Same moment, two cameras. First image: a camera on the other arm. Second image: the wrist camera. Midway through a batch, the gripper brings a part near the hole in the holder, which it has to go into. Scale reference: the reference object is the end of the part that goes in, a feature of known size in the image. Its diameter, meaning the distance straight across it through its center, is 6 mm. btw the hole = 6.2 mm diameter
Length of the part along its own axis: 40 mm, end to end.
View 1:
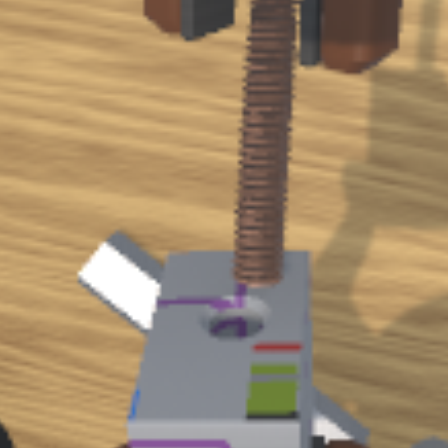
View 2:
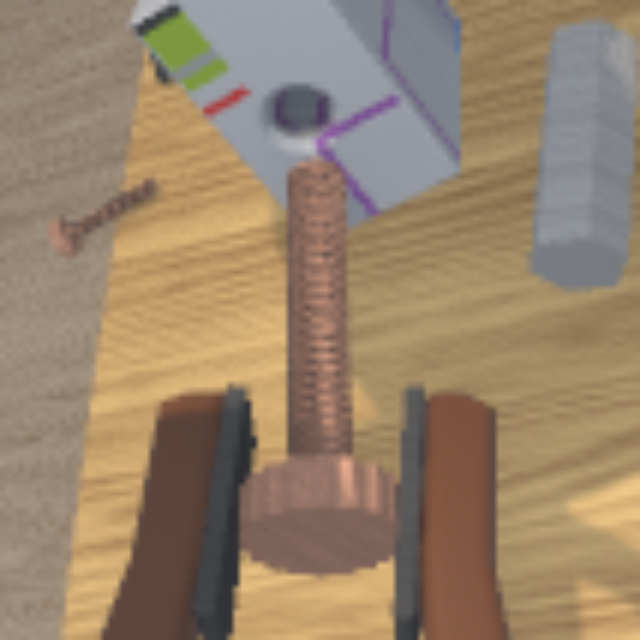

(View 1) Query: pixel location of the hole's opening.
(235, 316)

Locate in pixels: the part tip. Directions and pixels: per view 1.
(257, 278)

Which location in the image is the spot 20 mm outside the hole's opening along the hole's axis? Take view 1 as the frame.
(222, 159)

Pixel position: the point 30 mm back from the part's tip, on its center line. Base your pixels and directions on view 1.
(273, 19)

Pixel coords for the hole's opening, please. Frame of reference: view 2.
(300, 119)

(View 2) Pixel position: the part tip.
(316, 176)

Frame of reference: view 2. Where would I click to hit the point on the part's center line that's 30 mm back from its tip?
(319, 441)

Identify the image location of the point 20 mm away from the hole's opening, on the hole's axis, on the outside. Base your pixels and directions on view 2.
(279, 243)

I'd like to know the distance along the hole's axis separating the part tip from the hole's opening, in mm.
1 mm

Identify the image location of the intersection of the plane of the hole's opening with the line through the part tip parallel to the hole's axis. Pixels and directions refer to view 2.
(317, 170)

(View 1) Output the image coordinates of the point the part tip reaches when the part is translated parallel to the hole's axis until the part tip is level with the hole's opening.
(257, 286)

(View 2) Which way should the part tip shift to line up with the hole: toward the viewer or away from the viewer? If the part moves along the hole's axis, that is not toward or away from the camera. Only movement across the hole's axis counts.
Toward

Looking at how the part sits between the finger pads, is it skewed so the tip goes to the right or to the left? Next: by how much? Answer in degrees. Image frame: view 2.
Left, 4.6°

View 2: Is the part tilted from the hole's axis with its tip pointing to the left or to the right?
Left

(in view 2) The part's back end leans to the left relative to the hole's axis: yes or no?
No

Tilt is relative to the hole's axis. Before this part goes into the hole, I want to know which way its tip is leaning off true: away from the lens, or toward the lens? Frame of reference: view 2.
Toward the lens

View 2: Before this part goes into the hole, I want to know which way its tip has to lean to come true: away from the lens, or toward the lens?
Away from the lens
